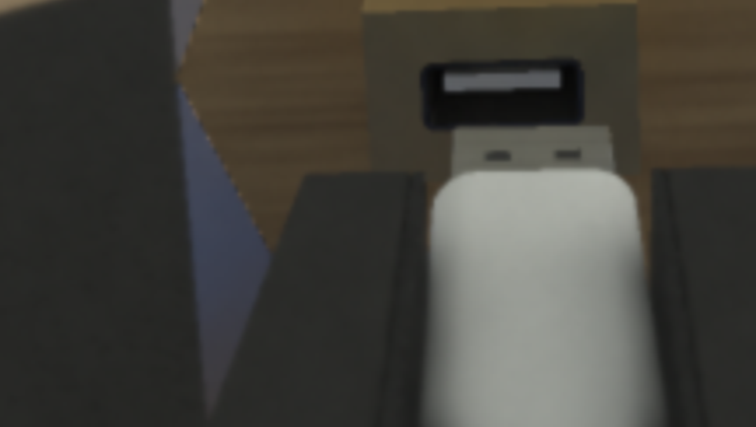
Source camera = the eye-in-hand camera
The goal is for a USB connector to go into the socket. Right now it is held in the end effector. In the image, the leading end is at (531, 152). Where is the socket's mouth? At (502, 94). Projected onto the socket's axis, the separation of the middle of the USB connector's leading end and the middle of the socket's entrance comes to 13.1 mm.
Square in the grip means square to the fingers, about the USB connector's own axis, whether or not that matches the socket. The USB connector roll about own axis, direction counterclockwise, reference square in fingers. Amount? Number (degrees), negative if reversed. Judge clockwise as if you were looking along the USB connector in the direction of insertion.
0.0
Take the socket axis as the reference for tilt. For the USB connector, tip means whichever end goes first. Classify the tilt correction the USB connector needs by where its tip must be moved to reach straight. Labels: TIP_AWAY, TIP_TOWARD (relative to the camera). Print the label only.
TIP_AWAY
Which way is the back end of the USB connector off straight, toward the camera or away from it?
Away from the camera, by 1.8°.
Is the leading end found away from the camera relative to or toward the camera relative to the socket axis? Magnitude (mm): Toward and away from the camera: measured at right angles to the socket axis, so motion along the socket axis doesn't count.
0 mm
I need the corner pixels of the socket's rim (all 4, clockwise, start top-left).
(426, 68), (577, 63), (578, 120), (429, 125)
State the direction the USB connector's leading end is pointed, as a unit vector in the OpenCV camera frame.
[-0.06, -0.30, 0.95]
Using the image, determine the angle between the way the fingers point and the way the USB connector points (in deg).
0.9 degrees
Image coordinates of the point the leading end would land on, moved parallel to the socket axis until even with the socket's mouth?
(531, 93)
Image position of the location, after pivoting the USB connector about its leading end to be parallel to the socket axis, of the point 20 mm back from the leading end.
(531, 262)
